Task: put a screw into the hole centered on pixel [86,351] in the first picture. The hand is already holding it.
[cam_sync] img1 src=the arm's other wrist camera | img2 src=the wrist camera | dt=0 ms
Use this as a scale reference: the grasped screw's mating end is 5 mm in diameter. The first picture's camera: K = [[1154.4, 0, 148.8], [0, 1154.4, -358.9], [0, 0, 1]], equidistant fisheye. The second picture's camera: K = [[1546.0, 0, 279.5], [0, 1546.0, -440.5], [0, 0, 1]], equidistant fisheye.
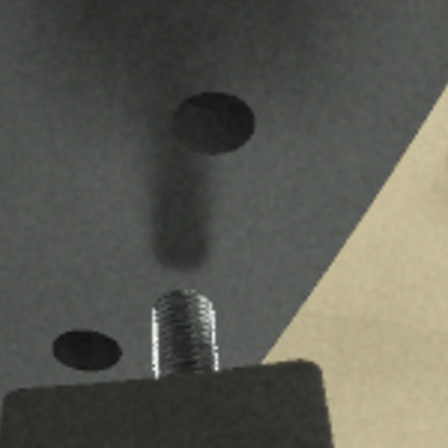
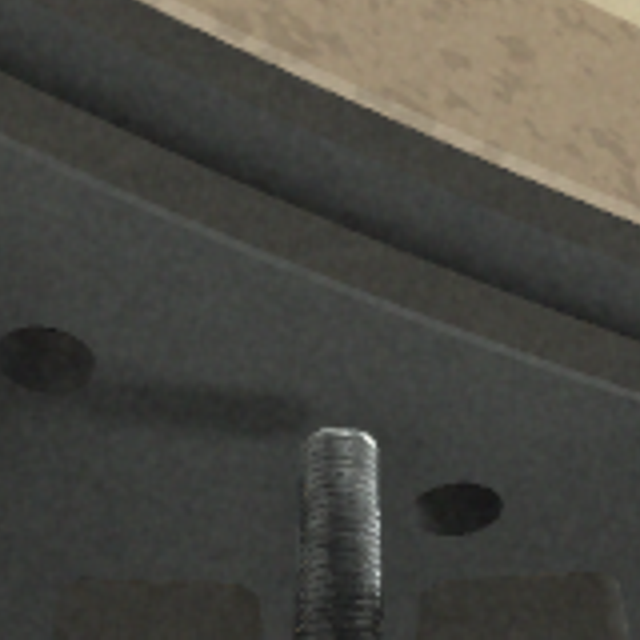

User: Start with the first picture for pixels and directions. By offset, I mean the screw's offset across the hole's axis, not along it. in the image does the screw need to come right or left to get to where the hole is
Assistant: left

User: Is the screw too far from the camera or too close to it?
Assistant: Too close to the camera, by 10 mm.

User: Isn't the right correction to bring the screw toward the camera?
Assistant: No

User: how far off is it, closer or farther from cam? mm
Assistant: closer, 10 mm

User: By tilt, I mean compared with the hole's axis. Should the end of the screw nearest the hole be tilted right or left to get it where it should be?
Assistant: right

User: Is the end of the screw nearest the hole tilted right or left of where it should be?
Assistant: left
